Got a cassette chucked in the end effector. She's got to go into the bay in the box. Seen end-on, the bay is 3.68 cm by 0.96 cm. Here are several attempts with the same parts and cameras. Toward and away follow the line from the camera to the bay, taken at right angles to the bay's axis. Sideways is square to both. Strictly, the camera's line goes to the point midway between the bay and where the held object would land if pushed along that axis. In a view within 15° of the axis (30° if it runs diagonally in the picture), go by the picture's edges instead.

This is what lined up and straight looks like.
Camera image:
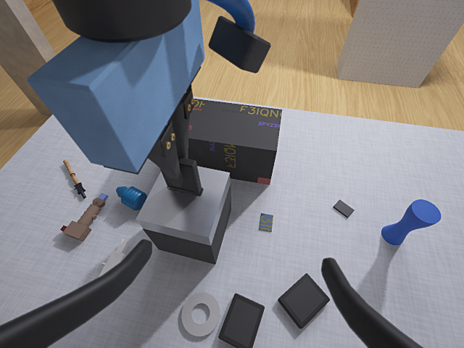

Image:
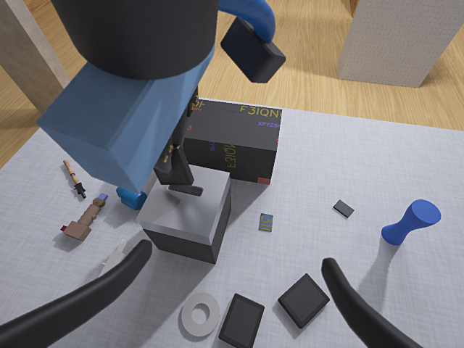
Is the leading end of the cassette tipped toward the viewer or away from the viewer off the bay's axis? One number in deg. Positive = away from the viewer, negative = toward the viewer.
-17
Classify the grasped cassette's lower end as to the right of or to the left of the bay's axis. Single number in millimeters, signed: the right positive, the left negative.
-5
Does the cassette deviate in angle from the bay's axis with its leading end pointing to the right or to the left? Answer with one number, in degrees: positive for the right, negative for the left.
4
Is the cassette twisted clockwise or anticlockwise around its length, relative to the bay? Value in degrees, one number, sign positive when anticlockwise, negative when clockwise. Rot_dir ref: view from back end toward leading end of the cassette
3
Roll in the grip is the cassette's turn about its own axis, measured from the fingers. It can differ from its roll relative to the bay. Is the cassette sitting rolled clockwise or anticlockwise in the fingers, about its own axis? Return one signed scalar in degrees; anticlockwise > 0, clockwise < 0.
12
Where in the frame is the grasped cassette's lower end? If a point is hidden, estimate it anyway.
[177, 183]

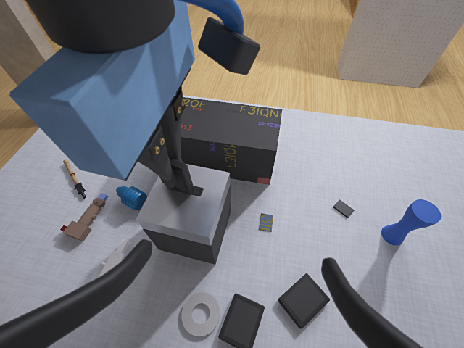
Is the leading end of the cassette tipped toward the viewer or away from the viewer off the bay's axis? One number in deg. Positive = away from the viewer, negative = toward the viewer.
2
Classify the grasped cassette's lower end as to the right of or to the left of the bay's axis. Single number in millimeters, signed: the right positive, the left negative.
-6
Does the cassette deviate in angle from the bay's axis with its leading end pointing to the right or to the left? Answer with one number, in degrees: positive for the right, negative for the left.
1
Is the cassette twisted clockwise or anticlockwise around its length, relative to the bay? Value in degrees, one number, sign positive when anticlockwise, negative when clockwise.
-12
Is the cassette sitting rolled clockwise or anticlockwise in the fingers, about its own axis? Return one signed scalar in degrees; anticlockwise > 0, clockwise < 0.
-12
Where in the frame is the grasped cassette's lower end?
[178, 186]

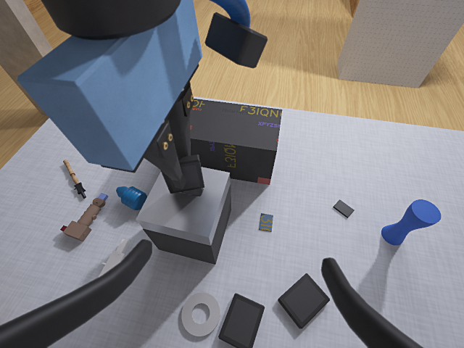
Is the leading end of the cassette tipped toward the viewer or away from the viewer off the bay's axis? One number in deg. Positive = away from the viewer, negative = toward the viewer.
0
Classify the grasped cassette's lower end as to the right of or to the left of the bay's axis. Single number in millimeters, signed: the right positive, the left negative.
3
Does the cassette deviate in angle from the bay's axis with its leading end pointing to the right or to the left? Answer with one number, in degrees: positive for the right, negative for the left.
0
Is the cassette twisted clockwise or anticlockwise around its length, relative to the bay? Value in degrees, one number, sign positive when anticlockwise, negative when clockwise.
26
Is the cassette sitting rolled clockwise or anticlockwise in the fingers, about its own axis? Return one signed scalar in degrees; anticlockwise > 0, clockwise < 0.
26
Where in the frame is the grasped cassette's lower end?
[187, 188]

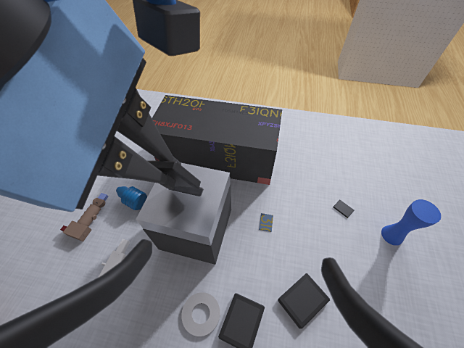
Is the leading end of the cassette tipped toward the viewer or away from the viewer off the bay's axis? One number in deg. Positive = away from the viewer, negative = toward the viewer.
2
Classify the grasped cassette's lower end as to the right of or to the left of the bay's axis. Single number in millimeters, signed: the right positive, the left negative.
2
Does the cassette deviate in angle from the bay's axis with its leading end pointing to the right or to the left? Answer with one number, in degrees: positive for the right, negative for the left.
22
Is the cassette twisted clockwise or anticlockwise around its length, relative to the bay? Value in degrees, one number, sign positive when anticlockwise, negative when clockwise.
0
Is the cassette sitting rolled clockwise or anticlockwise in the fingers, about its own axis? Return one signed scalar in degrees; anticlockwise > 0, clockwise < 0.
0
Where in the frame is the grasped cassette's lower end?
[185, 184]

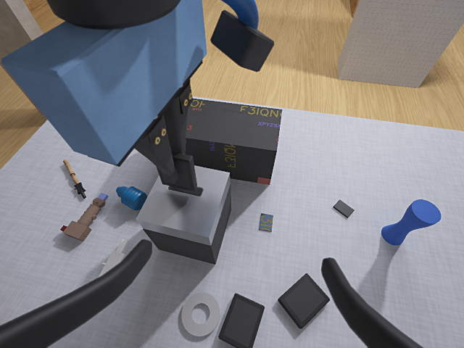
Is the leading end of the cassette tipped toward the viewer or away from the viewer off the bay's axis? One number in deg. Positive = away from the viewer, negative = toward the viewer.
-2
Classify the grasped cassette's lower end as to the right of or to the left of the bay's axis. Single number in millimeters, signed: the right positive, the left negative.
-4
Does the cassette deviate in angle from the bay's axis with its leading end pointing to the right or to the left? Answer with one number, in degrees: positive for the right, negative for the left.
-3
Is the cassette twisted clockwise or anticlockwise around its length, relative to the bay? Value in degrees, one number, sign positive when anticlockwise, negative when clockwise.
1
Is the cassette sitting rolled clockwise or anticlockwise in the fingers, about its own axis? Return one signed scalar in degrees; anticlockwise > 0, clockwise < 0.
7
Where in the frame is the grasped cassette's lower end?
[179, 185]

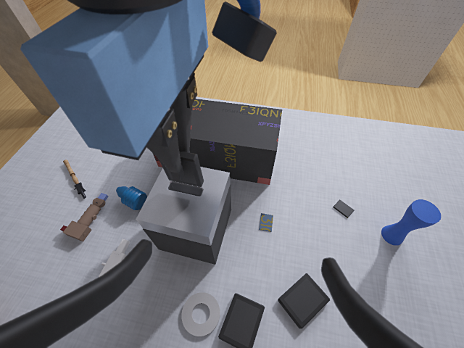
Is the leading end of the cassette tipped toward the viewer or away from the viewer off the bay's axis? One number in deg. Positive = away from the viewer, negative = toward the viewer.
3
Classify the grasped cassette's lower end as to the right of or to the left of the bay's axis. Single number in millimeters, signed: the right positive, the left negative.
4
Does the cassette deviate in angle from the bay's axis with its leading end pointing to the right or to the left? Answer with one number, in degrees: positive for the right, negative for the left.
2
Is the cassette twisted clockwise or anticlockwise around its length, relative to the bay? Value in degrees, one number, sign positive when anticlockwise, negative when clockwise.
0
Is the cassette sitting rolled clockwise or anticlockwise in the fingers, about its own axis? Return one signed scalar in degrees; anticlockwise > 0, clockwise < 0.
0
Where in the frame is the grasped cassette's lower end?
[186, 180]

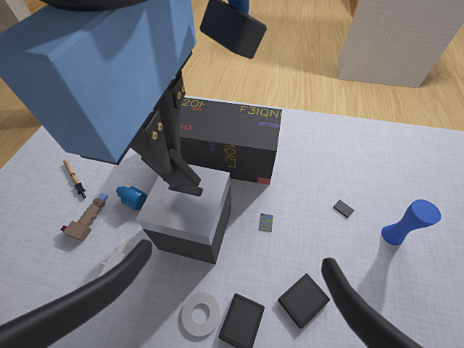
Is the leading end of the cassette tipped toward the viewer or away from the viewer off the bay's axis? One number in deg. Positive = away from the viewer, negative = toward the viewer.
-15
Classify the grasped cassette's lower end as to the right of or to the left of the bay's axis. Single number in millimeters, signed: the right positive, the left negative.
3
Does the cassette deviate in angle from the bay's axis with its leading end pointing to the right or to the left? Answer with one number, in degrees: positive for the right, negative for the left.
22
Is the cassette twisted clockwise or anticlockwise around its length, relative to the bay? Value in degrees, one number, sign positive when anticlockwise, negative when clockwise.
-2
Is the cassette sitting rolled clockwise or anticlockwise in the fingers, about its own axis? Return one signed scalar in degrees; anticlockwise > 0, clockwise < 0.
-3
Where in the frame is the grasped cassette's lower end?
[186, 183]
